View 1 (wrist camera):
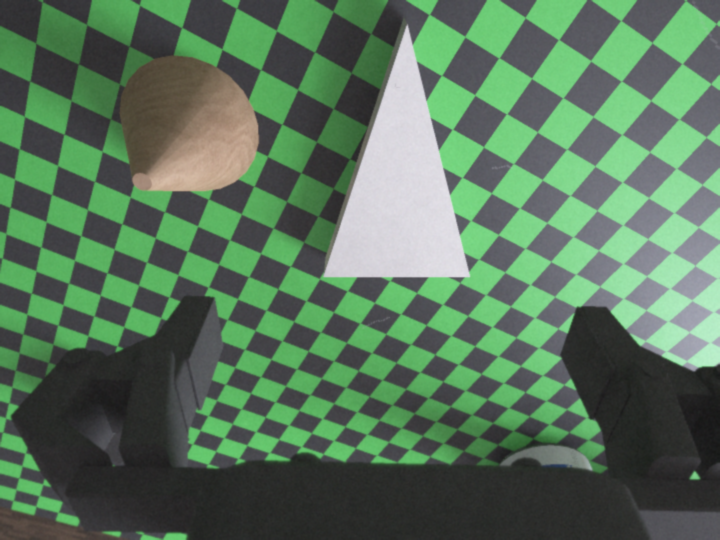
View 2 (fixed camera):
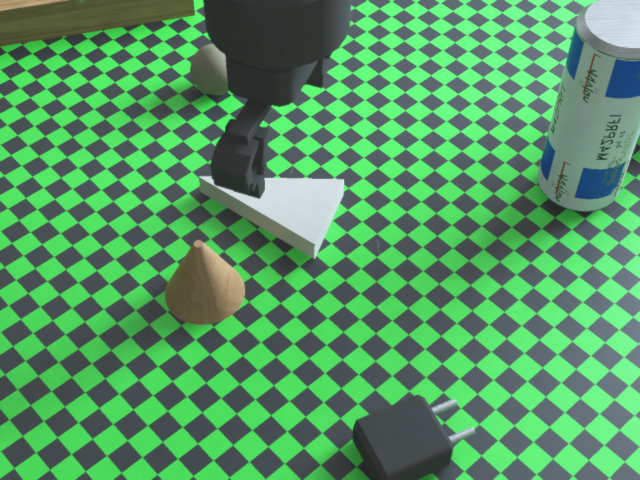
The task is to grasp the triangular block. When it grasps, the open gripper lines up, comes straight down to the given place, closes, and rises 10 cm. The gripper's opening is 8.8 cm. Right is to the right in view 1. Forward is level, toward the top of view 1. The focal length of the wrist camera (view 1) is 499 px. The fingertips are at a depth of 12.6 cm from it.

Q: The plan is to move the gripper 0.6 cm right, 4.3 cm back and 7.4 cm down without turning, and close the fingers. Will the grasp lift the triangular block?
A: No.

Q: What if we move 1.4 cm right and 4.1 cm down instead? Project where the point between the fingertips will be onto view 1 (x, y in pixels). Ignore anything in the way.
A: (433, 243)

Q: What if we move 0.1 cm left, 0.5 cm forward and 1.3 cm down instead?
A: (388, 282)

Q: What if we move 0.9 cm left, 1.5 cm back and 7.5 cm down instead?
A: (360, 230)

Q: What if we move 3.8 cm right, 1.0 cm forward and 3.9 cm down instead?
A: (512, 219)
